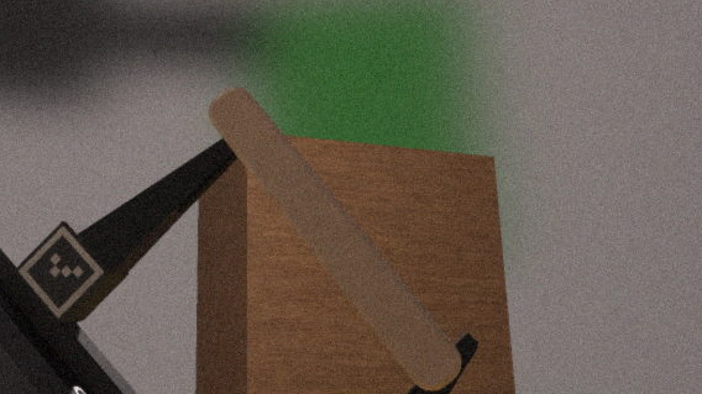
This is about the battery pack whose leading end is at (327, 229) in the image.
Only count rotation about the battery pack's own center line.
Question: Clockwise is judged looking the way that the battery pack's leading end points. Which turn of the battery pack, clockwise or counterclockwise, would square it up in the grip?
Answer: clockwise
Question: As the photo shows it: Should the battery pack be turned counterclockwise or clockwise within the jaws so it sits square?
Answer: counterclockwise
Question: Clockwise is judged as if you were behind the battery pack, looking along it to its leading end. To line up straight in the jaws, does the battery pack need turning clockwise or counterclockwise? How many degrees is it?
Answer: 6.8° clockwise
